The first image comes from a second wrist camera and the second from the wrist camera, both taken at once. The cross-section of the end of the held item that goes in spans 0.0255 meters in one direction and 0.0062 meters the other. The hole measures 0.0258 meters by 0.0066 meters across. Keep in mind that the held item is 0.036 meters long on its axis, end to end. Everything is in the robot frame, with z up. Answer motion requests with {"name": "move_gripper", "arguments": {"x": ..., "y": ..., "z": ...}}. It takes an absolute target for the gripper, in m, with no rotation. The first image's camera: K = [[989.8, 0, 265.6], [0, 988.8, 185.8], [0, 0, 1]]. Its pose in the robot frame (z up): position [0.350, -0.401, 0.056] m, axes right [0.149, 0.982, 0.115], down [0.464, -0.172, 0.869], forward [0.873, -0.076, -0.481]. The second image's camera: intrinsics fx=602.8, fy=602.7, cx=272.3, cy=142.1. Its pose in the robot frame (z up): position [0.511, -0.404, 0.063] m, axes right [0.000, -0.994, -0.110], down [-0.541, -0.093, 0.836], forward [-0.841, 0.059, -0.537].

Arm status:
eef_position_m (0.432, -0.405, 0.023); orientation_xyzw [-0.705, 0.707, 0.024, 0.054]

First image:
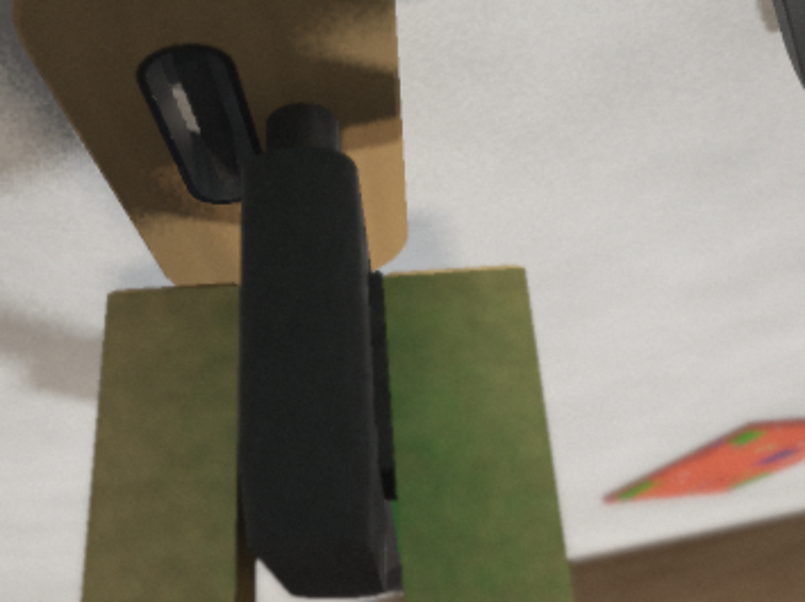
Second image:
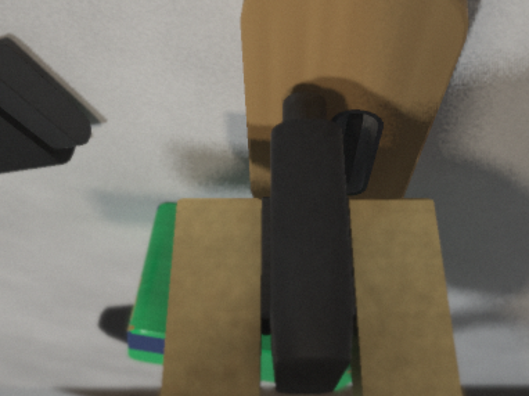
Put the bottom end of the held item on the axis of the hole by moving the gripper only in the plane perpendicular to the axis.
{"name": "move_gripper", "arguments": {"x": 0.424, "y": -0.413, "z": 0.023}}

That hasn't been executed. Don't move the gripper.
{"name": "move_gripper", "arguments": {"x": 0.432, "y": -0.405, "z": 0.023}}
